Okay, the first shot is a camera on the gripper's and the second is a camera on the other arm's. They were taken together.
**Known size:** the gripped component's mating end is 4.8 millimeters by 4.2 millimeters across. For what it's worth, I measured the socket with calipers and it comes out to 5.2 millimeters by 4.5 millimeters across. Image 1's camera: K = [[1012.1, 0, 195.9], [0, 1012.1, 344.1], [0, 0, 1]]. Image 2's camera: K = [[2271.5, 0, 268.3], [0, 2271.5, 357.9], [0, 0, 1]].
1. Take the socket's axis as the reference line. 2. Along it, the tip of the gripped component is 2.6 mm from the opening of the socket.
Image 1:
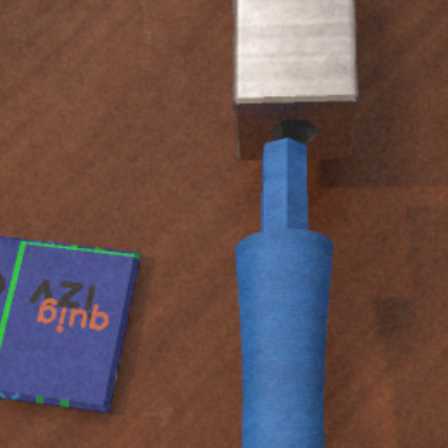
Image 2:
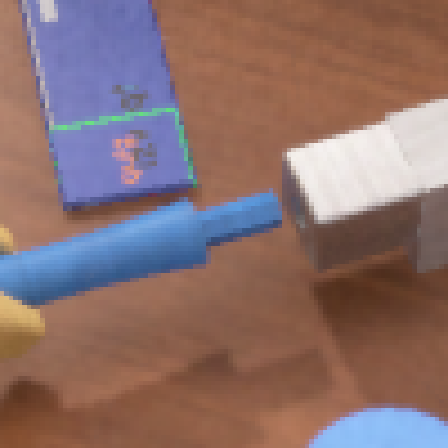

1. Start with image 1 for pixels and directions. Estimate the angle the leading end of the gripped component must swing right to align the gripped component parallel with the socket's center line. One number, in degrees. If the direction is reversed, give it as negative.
-1

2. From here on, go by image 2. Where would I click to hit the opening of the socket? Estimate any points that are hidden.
(299, 213)

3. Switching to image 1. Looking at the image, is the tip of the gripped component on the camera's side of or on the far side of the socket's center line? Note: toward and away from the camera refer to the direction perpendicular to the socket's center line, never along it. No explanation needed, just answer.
Camera's side

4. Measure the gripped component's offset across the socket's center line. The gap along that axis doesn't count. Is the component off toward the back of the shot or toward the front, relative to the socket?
Toward the front

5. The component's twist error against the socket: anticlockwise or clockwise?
The twist error is anticlockwise.

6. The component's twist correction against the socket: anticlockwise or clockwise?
The twist correction is clockwise.

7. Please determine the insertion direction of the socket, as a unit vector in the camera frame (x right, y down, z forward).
[0.02, -0.94, 0.35]

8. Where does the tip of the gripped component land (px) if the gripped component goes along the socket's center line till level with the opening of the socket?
(284, 128)

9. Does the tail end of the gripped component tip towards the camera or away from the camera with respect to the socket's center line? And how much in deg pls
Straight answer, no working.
1° towards

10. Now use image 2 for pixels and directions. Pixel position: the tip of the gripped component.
(277, 208)

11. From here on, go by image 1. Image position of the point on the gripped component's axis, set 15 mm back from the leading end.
(283, 289)

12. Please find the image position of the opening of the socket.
(294, 132)

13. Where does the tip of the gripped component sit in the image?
(284, 150)

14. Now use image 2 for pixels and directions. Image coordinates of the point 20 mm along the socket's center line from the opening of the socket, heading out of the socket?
(149, 259)

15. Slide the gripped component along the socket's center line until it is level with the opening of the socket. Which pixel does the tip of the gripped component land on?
(296, 203)

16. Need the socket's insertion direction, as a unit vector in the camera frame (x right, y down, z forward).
[0.94, -0.30, 0.19]

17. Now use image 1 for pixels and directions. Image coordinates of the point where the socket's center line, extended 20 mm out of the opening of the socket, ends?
(297, 317)

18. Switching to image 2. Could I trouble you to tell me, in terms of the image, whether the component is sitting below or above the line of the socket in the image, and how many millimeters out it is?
Above, 1 mm

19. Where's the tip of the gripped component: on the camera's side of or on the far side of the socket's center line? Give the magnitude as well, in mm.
0 mm
